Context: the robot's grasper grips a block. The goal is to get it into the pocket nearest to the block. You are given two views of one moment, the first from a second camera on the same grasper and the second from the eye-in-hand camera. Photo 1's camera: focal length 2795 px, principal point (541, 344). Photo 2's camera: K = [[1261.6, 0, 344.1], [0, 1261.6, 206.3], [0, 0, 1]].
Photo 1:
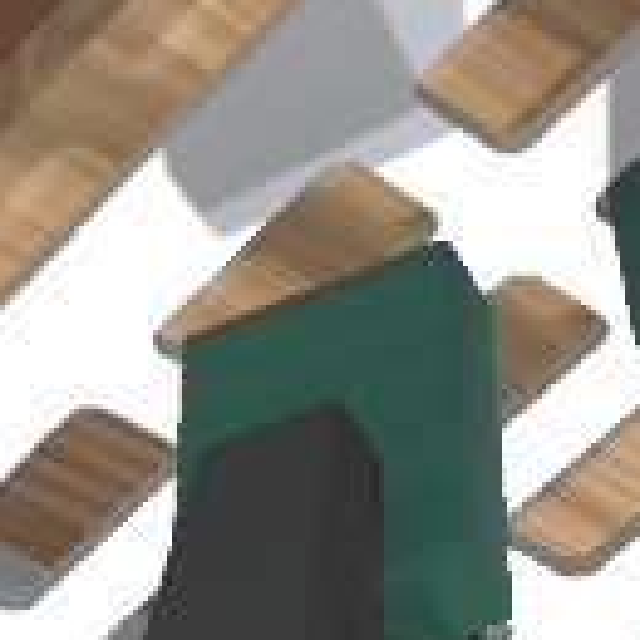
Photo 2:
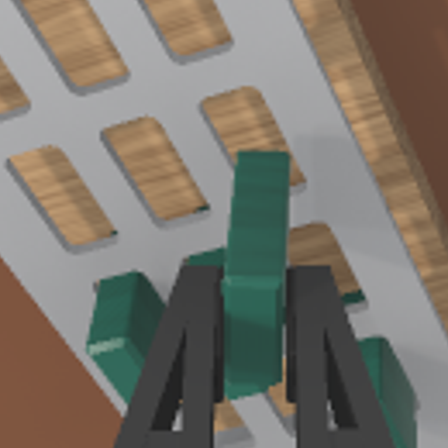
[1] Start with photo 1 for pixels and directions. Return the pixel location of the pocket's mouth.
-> (294, 283)
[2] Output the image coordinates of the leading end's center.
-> (337, 316)
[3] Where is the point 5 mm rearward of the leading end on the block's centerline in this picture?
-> (337, 374)
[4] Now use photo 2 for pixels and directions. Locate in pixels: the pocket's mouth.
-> (254, 147)
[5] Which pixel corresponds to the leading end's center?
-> (263, 199)
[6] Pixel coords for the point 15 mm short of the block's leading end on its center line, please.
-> (257, 275)
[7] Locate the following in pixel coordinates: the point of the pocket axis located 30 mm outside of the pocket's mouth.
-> (238, 307)
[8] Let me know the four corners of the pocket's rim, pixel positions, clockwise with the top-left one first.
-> (193, 101), (255, 82), (311, 190), (252, 206)
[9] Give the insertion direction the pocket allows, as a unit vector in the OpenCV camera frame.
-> [0.01, -0.67, 0.75]
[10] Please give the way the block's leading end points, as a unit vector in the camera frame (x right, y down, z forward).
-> [0.00, -0.63, 0.77]
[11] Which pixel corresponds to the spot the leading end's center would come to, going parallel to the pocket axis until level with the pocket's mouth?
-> (266, 167)
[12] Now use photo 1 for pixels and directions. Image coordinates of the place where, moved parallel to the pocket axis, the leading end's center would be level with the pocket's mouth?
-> (332, 245)
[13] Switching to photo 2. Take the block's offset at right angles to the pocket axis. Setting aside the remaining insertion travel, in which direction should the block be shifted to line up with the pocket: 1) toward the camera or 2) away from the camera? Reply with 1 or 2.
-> 1
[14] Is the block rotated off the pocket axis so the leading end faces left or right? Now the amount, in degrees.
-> Left, 1°
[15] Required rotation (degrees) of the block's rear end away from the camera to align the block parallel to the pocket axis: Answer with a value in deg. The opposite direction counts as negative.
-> 2
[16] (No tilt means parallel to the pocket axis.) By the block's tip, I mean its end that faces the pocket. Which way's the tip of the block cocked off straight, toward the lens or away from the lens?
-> Away
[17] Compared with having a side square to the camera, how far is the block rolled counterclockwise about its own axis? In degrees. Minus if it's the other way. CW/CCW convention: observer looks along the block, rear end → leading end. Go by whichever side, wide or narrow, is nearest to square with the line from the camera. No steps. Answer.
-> 3
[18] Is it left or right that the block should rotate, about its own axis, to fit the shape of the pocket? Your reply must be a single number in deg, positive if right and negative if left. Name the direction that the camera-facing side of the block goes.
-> -23
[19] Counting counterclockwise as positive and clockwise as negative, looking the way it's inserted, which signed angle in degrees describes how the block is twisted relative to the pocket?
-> -23°
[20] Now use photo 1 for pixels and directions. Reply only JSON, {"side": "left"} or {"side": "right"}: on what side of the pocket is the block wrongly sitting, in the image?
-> {"side": "right"}
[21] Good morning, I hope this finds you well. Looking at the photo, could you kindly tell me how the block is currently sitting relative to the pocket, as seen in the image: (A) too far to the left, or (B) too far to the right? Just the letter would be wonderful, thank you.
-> B
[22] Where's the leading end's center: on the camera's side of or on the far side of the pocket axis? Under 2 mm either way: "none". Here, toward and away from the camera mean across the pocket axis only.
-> Camera's side
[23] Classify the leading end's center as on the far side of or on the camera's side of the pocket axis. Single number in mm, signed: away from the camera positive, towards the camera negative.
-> -3
